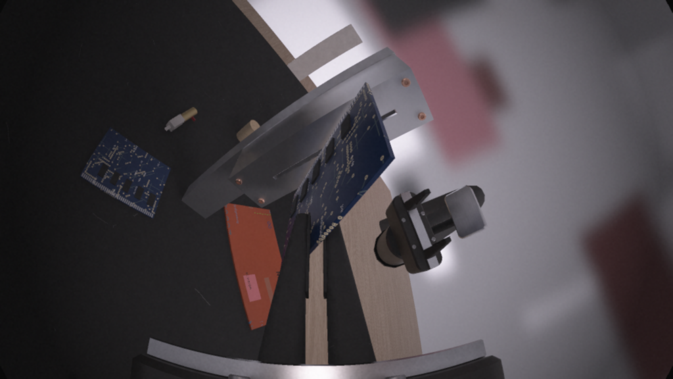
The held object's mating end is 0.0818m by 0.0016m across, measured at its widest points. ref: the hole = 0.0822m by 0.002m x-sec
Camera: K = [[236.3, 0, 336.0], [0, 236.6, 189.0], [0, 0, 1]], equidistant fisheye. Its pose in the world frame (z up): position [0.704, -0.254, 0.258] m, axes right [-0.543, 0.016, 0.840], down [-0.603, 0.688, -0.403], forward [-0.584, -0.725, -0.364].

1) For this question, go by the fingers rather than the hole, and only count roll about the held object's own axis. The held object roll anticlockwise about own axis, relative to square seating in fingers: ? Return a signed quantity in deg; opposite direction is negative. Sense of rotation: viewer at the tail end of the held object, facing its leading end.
-25
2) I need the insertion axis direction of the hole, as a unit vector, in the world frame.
[0.00, -1.00, 0.00]
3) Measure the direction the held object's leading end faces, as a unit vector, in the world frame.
[-0.04, -1.00, 0.01]
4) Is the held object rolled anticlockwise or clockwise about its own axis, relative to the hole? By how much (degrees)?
Anticlockwise, 28°
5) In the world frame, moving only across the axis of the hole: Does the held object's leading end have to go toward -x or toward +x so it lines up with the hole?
-x
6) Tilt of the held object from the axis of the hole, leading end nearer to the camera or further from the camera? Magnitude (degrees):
Further, 1°
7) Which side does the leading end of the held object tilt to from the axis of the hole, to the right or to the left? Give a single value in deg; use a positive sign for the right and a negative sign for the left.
2
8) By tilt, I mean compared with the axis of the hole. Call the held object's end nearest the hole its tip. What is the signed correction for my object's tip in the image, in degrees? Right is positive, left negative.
-2°
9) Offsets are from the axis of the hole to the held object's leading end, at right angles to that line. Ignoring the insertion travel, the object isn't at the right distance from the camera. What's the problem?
It's too close to the camera.
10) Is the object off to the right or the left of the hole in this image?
The left
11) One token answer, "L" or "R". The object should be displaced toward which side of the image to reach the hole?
R
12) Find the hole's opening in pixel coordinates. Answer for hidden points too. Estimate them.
(328, 147)
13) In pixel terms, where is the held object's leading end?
(324, 147)
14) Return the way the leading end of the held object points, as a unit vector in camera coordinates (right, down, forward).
[0.01, -0.67, 0.74]
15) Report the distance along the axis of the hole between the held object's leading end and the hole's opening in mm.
5.0 mm
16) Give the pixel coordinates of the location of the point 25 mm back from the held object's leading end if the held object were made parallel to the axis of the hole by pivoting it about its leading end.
(323, 178)
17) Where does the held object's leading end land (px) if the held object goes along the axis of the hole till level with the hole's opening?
(325, 142)
